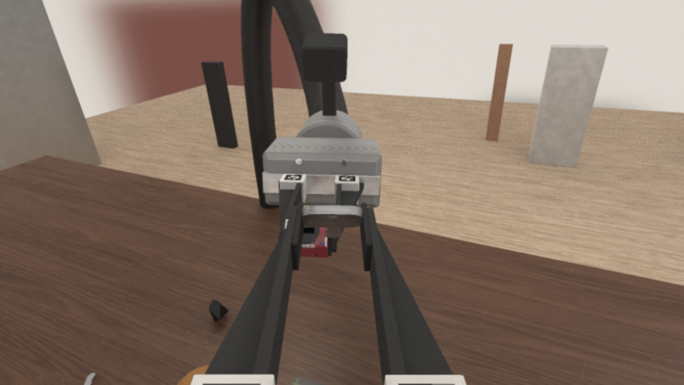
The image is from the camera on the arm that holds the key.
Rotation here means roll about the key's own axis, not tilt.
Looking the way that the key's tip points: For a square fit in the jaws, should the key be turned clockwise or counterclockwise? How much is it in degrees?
0°

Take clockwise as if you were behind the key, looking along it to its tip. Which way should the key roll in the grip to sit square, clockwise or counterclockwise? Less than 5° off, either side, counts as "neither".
neither
